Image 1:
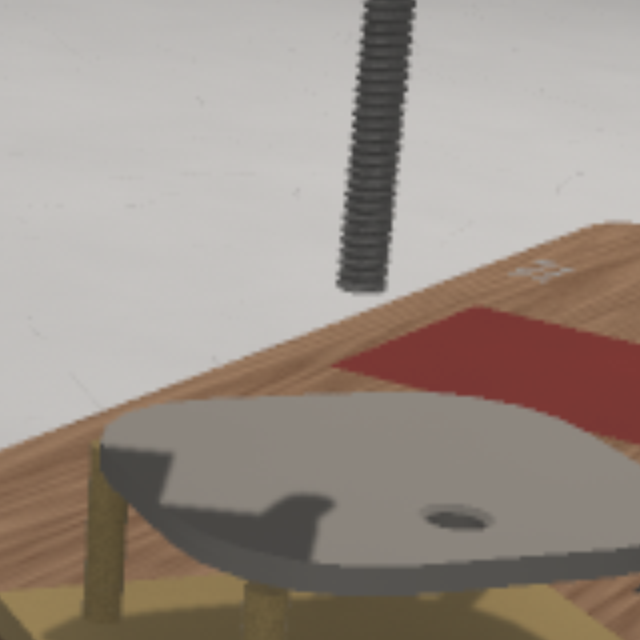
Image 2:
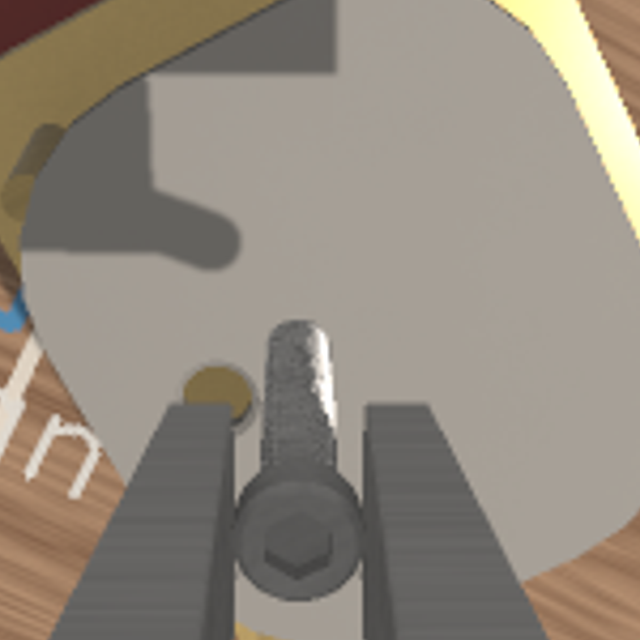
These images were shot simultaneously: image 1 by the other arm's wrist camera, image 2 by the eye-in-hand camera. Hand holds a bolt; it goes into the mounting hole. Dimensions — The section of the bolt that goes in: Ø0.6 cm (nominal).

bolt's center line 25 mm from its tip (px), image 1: (384, 59)
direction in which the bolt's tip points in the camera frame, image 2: [0.00, -0.42, 0.91]
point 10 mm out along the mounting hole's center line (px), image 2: (212, 437)
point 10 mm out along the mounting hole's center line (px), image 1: (467, 432)
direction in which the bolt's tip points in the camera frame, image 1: [-0.11, 0.89, 0.45]
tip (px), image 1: (361, 288)
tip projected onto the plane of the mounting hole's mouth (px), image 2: (298, 275)
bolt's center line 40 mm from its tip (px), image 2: (298, 532)
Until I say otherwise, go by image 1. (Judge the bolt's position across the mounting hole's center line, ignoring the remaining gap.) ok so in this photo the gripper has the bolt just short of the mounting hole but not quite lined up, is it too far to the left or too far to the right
too far to the left
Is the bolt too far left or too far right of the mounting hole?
left
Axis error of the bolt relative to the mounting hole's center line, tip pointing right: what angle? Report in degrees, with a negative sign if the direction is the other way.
0
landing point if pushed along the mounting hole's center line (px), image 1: (341, 480)
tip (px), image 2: (298, 349)
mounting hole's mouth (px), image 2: (216, 401)
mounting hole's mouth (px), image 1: (456, 516)
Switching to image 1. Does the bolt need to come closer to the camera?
Yes.
